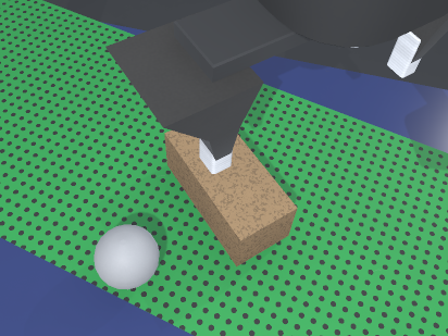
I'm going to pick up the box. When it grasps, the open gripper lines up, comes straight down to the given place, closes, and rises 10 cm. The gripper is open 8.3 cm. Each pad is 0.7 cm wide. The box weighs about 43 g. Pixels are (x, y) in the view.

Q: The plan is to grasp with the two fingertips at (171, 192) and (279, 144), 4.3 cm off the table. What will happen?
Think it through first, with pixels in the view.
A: Way in: clear.
Between the pads: nothing. They close 0.3 cm short of it.
Answer: The fingers miss it, and close on air.
